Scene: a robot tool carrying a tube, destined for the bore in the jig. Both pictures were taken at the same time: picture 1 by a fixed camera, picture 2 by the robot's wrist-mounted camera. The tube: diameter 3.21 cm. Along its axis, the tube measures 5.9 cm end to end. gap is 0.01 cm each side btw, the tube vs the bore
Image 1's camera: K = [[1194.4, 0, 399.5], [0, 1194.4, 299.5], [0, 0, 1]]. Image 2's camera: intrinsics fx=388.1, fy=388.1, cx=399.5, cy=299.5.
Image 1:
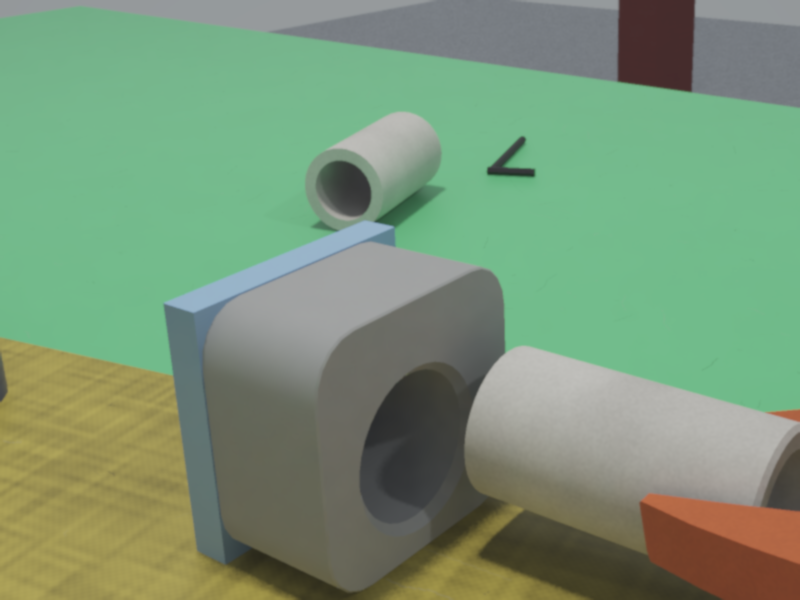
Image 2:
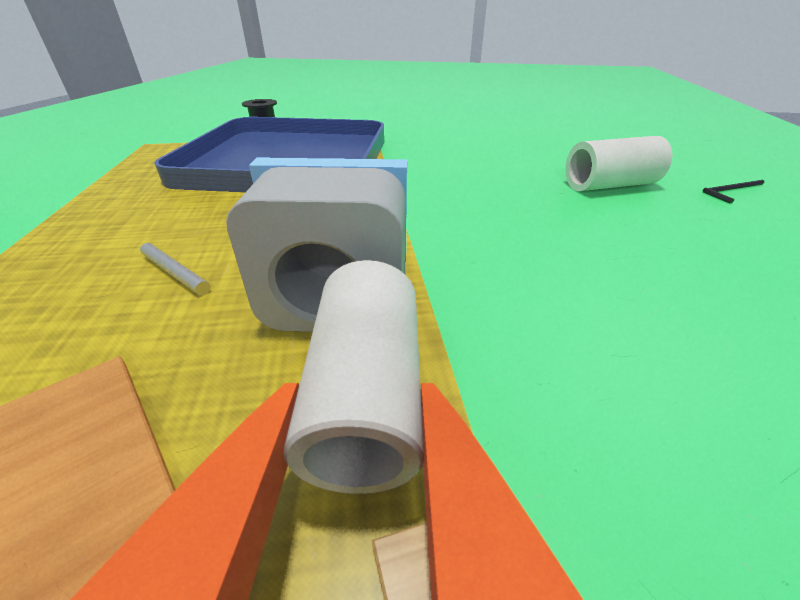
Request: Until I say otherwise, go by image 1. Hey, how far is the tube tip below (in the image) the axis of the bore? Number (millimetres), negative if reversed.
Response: -11.4

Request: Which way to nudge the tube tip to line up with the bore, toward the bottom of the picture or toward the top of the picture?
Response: Down

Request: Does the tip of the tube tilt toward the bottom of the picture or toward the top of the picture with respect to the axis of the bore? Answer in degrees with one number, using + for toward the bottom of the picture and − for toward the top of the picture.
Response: 0

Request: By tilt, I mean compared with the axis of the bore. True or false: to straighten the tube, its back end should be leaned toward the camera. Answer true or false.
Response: true

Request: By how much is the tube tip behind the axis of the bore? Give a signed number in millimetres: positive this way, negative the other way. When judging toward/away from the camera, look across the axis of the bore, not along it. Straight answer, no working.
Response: 16.0

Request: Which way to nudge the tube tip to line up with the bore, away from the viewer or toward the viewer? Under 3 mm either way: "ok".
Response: Toward
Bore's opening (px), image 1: (419, 449)
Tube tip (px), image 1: (508, 420)
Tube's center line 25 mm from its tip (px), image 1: (615, 455)
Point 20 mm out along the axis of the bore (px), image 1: (500, 478)
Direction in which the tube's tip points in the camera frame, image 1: [-0.79, -0.22, 0.57]
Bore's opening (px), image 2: (318, 285)
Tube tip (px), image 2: (369, 299)
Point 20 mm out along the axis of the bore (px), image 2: (305, 321)
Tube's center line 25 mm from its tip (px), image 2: (364, 352)
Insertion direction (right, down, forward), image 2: [0.04, -0.61, 0.79]
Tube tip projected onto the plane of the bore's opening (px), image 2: (371, 285)
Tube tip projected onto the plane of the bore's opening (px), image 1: (477, 410)

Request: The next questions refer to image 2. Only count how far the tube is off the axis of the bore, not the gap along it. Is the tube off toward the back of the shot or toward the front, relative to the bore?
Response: Toward the front

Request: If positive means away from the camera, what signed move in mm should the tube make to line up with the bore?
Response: +6.0 mm

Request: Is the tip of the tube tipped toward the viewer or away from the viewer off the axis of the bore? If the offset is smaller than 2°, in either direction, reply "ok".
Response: ok

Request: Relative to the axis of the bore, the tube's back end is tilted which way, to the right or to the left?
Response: Right

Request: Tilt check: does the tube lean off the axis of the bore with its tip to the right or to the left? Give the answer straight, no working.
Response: Left
